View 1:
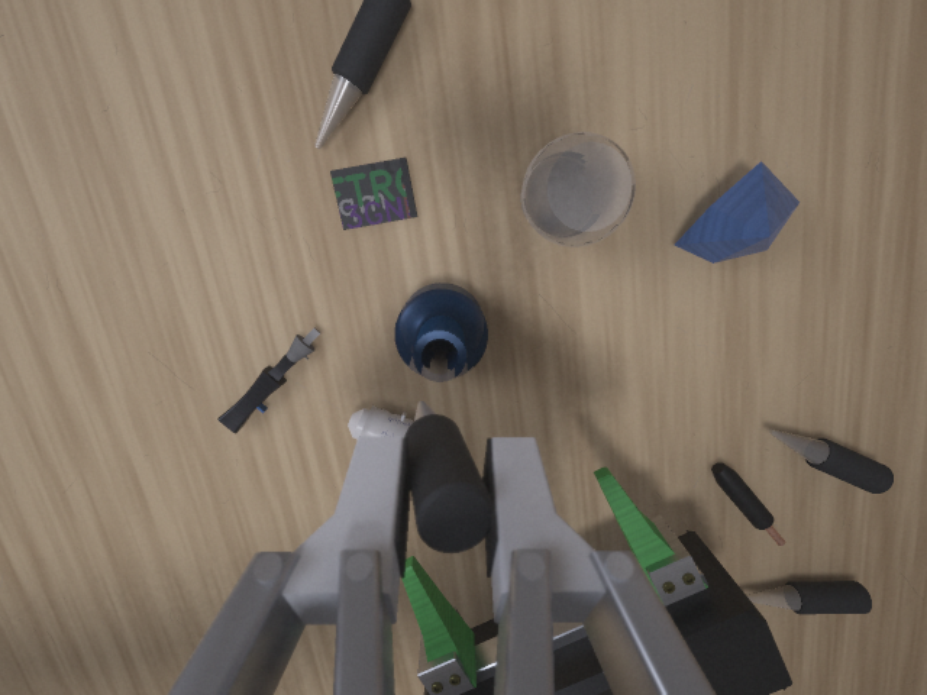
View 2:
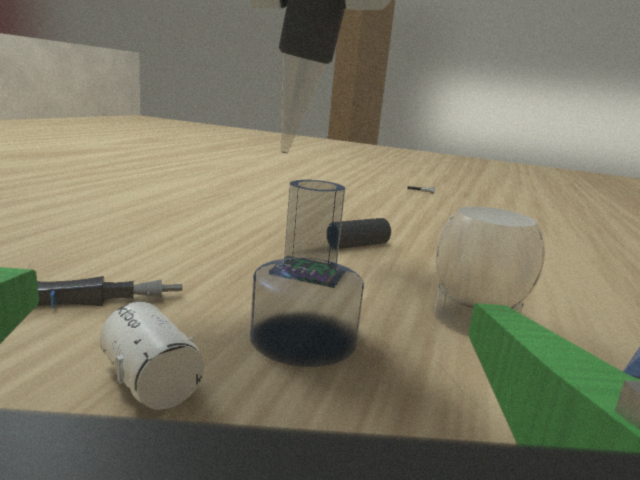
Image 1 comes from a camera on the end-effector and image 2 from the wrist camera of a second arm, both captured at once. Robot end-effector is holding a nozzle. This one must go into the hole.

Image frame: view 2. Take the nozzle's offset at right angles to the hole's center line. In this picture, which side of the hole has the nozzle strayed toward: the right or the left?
It has strayed toward the left.
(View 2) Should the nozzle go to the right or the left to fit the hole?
It should go to the right.
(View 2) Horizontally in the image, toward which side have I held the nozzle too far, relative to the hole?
The left.
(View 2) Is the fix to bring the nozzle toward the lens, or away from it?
Away from the lens, 8.6 mm.
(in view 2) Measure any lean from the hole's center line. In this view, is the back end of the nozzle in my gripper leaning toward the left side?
No
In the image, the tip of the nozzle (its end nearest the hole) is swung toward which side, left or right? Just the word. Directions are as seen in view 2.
left
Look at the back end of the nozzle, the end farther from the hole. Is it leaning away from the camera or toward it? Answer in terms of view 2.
Toward it
